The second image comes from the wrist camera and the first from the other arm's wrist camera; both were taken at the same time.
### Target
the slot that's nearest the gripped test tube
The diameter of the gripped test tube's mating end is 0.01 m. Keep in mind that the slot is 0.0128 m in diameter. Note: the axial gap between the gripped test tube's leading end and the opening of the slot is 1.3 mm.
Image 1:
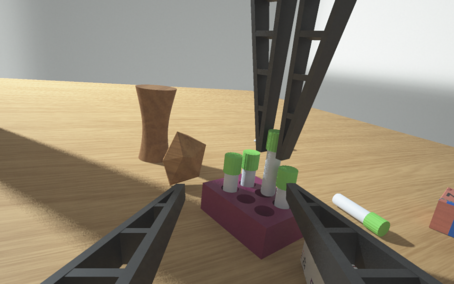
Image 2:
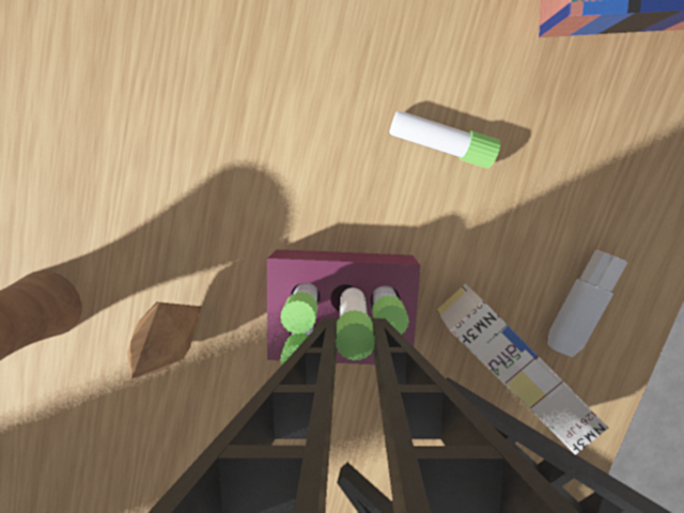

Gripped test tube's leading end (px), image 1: [267, 193]
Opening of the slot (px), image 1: [263, 193]
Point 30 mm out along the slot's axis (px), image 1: [269, 153]
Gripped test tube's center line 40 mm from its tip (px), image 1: [277, 138]
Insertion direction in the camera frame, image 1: [-0.10, 0.95, 0.29]
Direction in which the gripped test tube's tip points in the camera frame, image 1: [-0.11, 0.95, 0.29]
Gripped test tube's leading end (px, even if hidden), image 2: [352, 299]
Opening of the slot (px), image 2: [345, 298]
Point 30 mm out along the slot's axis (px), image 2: [344, 324]
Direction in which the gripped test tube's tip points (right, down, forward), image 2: [0.01, -0.20, 0.98]
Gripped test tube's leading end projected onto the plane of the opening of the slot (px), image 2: [352, 298]
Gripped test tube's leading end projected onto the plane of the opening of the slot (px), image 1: [267, 194]
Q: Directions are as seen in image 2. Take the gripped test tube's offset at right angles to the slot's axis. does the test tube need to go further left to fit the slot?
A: yes
